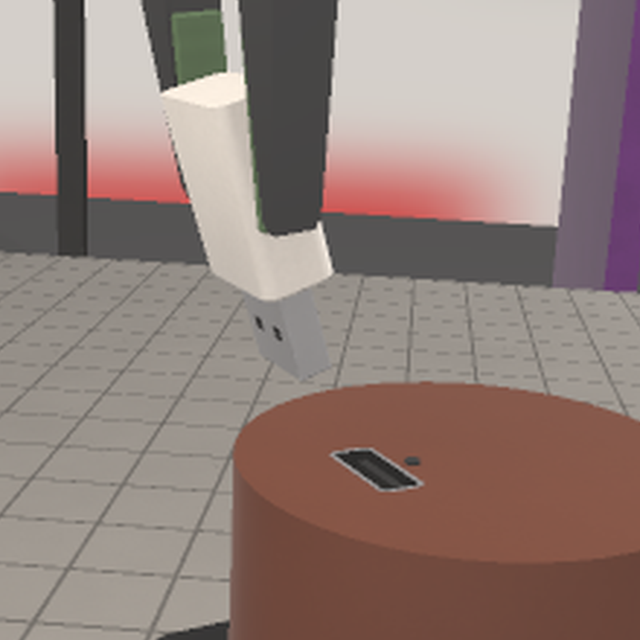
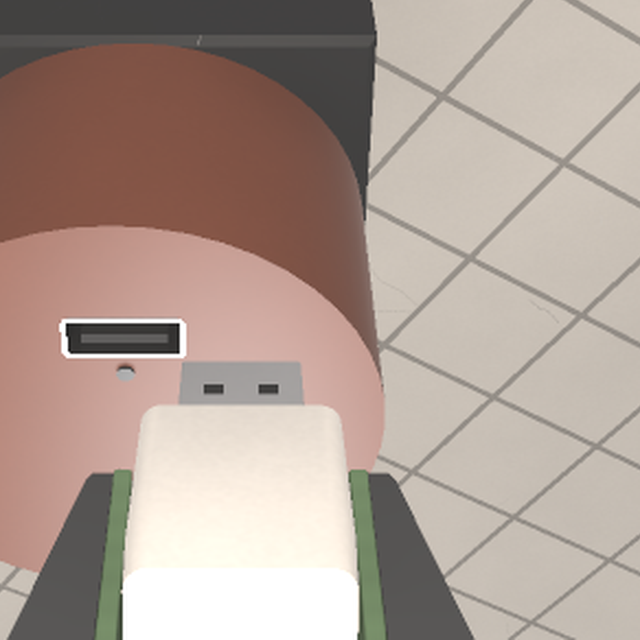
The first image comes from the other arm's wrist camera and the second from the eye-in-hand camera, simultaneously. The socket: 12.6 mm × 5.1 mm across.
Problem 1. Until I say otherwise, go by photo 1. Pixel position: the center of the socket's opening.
(375, 469)
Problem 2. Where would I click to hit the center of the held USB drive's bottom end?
(295, 361)
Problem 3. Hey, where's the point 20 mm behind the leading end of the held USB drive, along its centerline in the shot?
(254, 214)
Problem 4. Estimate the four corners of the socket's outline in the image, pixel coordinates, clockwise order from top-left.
(332, 454), (367, 448), (420, 484), (384, 491)
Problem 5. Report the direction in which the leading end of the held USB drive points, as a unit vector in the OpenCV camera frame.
[0.22, 0.88, 0.42]
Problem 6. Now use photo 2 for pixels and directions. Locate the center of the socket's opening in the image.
(123, 338)
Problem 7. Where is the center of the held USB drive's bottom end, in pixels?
(241, 380)
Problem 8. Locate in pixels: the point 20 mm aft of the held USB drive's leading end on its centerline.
(240, 499)
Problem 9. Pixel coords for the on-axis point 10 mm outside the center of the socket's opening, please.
(116, 410)
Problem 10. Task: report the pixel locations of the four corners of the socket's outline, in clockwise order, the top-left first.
(64, 321), (180, 321), (181, 354), (67, 354)
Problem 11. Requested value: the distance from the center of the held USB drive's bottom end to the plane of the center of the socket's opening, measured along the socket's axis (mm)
10.4
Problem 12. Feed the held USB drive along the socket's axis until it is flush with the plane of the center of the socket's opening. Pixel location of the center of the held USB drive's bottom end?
(241, 305)
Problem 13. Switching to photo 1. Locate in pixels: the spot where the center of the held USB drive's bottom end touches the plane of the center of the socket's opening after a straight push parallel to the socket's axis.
(292, 439)
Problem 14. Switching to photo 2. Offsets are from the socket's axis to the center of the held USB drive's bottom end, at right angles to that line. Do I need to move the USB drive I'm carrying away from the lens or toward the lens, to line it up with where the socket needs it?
I need to move it away from the lens.
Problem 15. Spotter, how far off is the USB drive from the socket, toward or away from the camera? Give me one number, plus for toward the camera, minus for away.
+5.6 mm
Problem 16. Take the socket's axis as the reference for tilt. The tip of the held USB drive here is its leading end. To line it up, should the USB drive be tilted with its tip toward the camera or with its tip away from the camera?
Tilt it 18° with its tip toward the camera.
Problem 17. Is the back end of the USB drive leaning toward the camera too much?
Yes
